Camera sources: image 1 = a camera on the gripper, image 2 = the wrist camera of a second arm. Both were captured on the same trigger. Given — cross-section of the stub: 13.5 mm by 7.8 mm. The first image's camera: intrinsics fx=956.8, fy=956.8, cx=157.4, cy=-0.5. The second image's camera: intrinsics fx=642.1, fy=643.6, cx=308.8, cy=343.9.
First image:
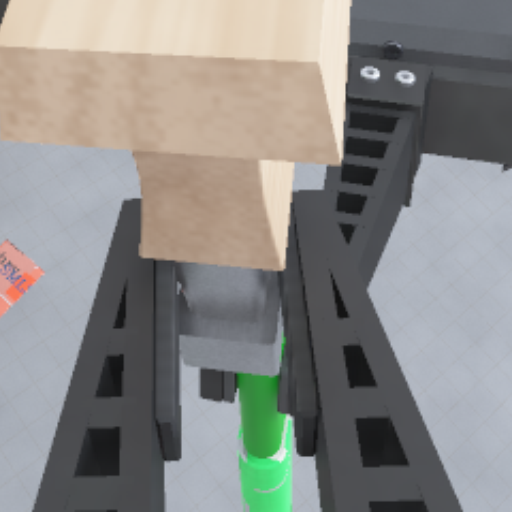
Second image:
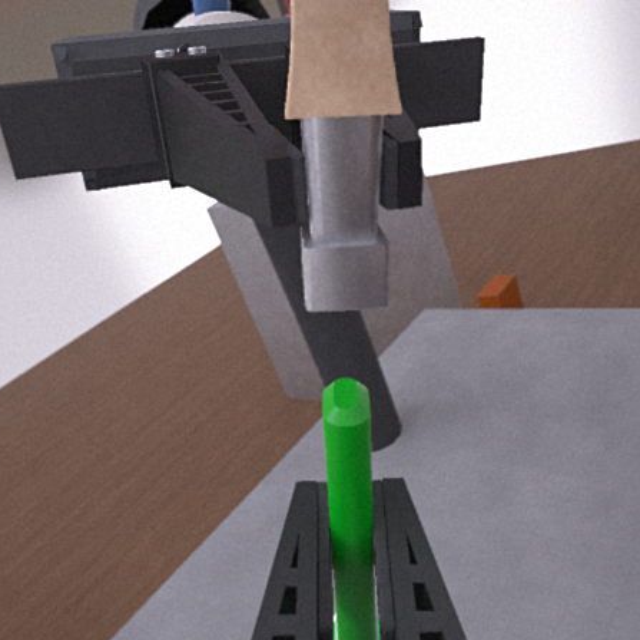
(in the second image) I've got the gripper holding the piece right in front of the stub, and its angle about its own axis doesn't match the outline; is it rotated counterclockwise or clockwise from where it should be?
It's rotated 4° counterclockwise from where it should be.
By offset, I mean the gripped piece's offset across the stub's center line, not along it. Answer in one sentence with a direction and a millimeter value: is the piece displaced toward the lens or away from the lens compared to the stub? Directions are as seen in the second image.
It is displaced 13 mm away from the lens.
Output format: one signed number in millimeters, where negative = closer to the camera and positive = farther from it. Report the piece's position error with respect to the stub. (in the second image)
13
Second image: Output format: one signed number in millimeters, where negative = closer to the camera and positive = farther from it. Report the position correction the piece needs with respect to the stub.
-13
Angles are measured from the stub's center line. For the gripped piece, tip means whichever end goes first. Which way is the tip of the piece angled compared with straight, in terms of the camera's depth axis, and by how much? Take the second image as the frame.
Toward the camera, 4°
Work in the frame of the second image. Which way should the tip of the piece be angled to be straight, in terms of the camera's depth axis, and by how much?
Away from the camera, 4°
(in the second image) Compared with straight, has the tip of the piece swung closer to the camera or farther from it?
closer
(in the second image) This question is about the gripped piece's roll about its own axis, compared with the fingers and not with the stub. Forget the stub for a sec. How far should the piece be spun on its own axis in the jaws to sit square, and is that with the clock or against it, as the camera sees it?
11 degrees against the clock
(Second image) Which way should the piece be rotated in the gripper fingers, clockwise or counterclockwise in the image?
Counterclockwise
